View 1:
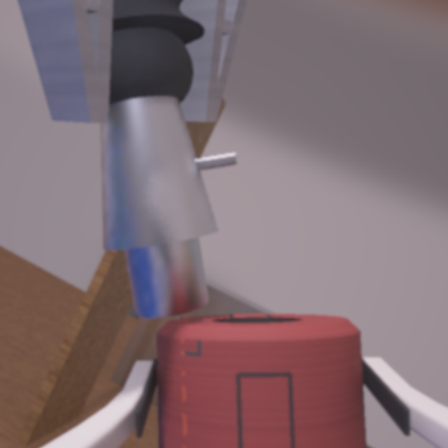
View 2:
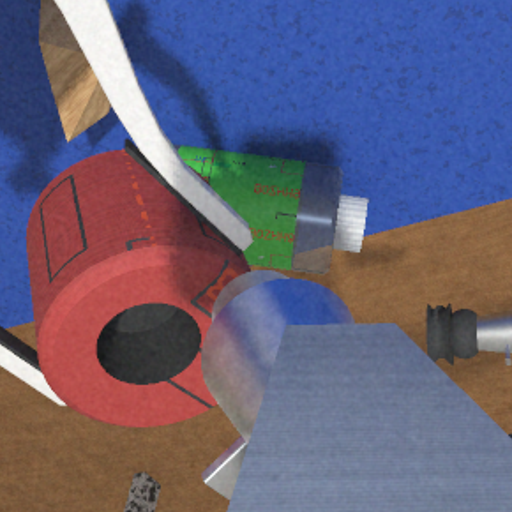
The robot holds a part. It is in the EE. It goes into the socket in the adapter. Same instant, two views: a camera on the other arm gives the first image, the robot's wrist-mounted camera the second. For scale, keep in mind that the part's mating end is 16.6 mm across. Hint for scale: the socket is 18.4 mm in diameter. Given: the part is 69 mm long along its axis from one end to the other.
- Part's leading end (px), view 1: (172, 308)
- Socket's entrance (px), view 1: (256, 319)
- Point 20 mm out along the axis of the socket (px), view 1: (252, 222)
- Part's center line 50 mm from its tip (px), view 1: (135, 81)
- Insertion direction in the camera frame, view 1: [0.02, 1.00, -0.09]
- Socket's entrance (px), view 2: (149, 345)
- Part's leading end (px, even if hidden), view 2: (257, 312)
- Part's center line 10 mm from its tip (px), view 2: (272, 338)
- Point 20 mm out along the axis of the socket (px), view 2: (170, 424)
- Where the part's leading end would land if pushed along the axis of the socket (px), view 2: (254, 304)
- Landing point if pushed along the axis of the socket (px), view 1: (172, 318)
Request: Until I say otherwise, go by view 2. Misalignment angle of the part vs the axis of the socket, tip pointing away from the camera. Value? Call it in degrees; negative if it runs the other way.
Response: 12
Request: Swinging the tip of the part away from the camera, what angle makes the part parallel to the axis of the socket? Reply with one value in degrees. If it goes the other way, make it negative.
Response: -12
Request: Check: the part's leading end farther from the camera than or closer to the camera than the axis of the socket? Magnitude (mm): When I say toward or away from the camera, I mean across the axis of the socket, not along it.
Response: Closer, 1.2 mm
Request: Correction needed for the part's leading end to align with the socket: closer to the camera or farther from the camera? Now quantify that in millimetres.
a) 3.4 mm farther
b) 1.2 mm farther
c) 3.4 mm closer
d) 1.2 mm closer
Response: b
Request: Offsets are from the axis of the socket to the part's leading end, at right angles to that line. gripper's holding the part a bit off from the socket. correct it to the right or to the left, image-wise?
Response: to the left
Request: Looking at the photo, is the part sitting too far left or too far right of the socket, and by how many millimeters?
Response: Too far right, 19.6 mm
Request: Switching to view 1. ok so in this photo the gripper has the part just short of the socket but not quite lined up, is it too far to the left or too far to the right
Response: too far to the left
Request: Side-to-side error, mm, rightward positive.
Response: -17.7 mm
